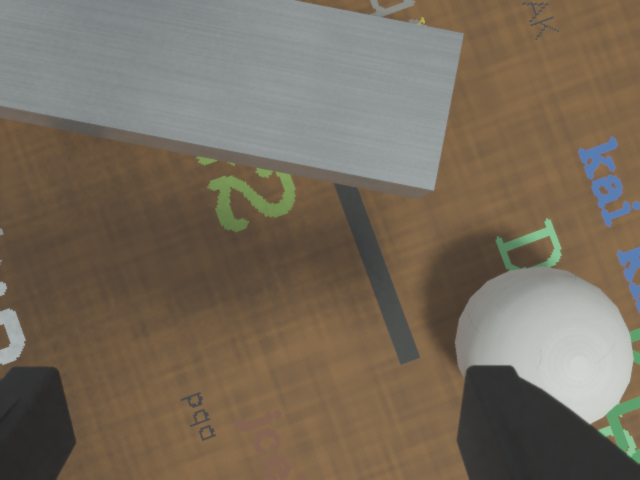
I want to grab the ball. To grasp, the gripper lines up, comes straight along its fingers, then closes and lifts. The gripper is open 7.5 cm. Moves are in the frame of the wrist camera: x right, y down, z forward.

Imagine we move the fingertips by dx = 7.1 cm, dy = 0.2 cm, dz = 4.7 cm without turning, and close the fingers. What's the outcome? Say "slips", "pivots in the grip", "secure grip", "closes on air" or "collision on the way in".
secure grip

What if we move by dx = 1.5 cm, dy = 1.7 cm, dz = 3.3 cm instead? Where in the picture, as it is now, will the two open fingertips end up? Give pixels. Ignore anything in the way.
[188, 431] and [483, 430]

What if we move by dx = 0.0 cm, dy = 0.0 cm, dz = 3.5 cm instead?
[133, 363] and [424, 363]

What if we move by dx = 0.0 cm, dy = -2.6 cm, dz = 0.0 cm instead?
[69, 271] and [460, 270]
